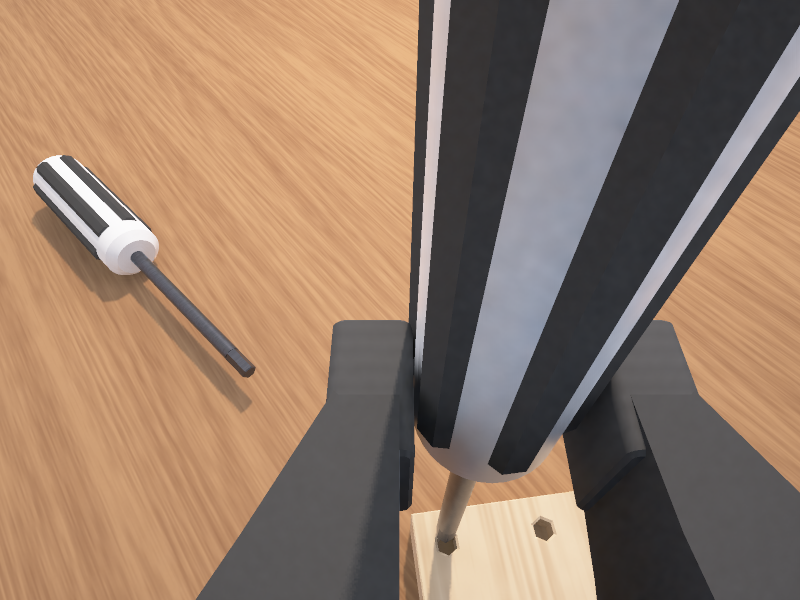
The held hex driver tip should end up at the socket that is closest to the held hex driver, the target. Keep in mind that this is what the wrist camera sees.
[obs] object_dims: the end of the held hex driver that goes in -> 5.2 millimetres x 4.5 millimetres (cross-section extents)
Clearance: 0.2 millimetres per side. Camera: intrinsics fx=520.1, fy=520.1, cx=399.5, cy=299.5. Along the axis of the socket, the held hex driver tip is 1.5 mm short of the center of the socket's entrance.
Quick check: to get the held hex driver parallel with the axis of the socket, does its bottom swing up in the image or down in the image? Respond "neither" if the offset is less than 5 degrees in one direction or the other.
neither

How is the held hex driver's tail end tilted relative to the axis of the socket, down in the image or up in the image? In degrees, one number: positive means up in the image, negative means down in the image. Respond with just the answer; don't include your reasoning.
0

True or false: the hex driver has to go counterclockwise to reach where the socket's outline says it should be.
True.

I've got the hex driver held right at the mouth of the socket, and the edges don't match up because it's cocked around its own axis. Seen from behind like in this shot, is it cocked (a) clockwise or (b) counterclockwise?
a

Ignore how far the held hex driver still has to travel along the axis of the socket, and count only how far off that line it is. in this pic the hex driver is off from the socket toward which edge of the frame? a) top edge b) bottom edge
a

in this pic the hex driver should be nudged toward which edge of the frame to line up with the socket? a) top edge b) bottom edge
b
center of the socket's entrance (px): (447, 543)
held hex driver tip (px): (445, 532)
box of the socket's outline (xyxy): [437, 532, 457, 554]
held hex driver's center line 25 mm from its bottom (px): (453, 506)
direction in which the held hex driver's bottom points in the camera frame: [-0.01, 0.59, 0.80]
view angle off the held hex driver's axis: 13 degrees
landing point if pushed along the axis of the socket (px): (444, 533)
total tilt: 0 degrees
